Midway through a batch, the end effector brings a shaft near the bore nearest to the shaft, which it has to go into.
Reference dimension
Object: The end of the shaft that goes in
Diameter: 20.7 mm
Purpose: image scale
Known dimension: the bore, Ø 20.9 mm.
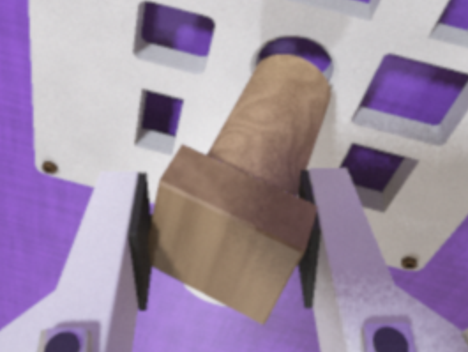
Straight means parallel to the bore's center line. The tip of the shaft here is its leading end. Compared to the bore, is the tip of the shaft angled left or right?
Right.

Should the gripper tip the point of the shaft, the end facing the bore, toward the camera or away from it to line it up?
Toward the camera

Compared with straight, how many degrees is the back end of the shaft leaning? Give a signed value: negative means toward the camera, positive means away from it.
-4°
